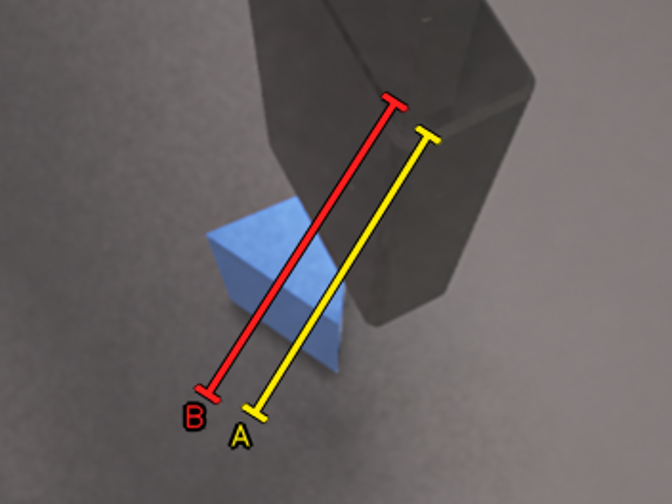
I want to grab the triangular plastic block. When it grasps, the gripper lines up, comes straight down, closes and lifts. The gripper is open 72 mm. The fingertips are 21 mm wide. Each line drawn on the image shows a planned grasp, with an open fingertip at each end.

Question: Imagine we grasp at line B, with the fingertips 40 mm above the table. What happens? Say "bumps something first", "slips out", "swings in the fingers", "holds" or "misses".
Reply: holds
